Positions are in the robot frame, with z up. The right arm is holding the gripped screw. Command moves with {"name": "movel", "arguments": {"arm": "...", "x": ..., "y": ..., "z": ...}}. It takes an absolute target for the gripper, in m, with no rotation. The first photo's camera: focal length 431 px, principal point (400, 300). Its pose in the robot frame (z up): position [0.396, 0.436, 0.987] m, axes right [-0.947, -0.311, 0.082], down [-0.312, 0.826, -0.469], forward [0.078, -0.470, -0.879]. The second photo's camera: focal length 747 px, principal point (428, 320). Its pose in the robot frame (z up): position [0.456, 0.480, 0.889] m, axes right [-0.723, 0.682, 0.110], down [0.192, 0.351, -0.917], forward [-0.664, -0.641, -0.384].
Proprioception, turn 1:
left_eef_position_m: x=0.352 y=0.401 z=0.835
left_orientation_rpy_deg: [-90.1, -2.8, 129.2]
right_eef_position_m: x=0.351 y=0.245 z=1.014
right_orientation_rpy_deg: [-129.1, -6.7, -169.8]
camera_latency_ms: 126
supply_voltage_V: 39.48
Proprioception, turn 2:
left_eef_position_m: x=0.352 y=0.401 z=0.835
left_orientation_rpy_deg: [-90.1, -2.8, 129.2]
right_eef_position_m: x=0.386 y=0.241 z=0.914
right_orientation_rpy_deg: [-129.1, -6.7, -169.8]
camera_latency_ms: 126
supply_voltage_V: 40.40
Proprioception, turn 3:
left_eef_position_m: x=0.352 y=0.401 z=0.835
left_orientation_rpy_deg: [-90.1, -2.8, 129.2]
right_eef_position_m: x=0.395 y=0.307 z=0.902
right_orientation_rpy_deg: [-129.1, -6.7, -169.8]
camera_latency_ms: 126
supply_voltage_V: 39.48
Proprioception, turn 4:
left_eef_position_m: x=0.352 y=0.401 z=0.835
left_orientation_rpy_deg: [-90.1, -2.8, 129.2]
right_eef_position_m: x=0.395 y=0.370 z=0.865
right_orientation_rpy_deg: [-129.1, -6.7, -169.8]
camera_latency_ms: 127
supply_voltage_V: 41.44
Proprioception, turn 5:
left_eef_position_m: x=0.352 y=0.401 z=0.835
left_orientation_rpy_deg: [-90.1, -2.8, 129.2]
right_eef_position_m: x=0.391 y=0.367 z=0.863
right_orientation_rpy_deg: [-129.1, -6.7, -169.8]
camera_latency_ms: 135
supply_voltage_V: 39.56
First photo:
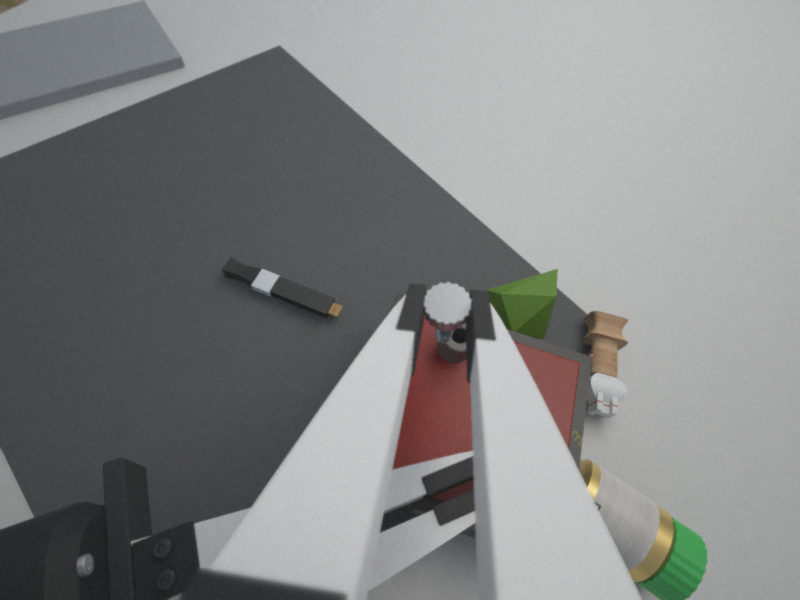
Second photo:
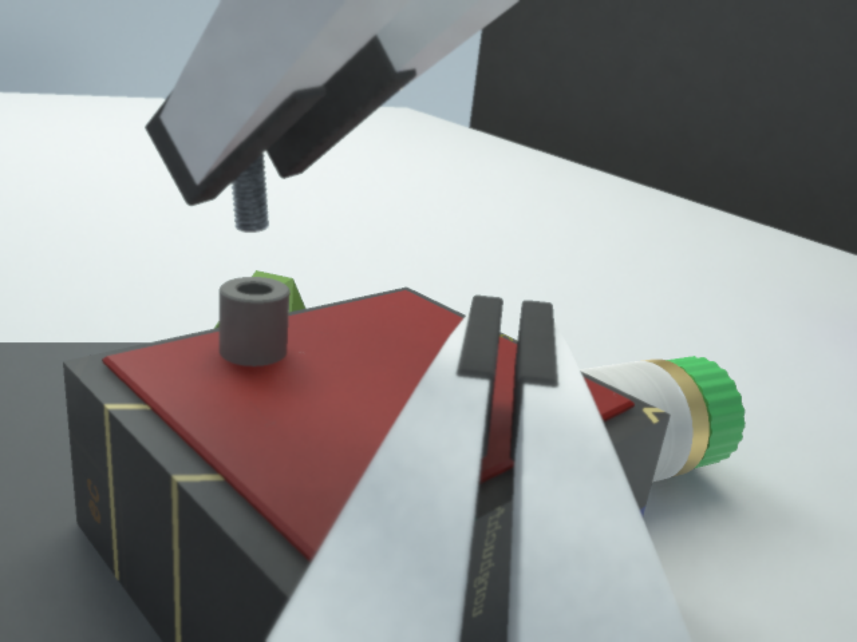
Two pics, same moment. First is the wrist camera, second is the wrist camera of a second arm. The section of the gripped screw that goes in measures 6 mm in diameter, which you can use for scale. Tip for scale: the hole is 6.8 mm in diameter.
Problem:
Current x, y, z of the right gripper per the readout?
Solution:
x=0.391 y=0.367 z=0.863

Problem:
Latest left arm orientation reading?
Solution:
[-90.1, -2.8, 129.2]
